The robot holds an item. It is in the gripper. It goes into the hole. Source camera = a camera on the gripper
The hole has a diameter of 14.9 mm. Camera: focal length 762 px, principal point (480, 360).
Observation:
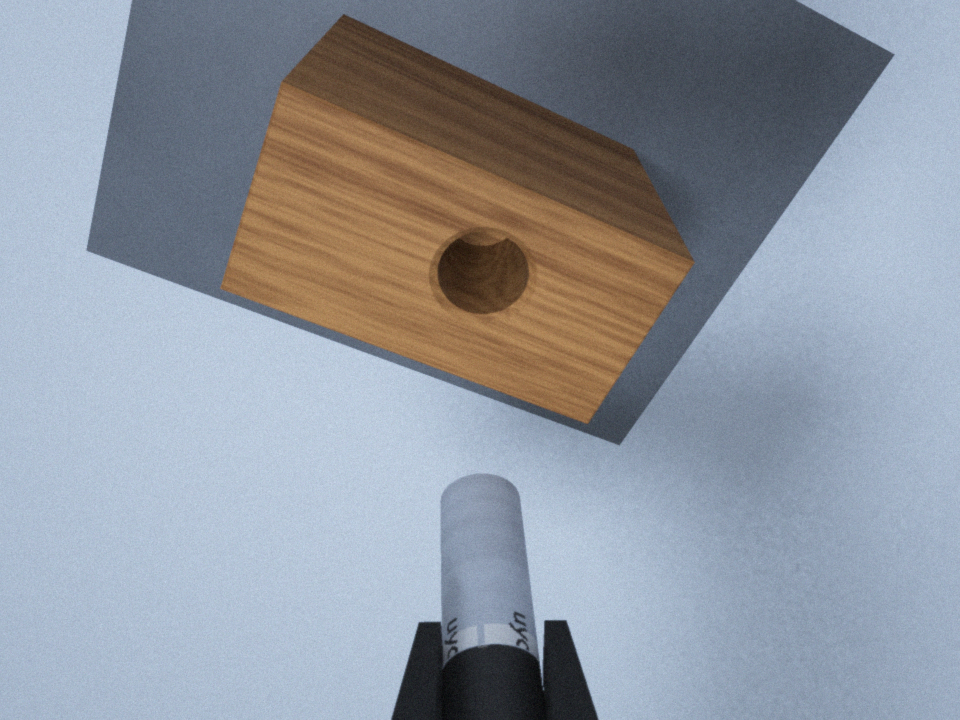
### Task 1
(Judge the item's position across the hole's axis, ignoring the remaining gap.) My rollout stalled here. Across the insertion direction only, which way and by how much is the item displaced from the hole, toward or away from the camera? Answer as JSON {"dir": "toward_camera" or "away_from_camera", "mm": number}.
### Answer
{"dir": "away_from_camera", "mm": 39.7}

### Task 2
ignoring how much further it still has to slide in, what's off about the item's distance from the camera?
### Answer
it's too far

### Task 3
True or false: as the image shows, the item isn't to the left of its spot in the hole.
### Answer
False

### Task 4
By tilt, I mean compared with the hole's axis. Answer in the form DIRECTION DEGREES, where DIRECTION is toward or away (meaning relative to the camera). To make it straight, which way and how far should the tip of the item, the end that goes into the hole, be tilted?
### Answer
away 4

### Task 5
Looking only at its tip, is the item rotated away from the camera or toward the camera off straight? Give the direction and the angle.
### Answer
Toward the camera, 4°

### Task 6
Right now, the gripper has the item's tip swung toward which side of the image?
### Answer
Left

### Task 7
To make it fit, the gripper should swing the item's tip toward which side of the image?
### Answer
Right

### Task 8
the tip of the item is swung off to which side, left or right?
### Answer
left
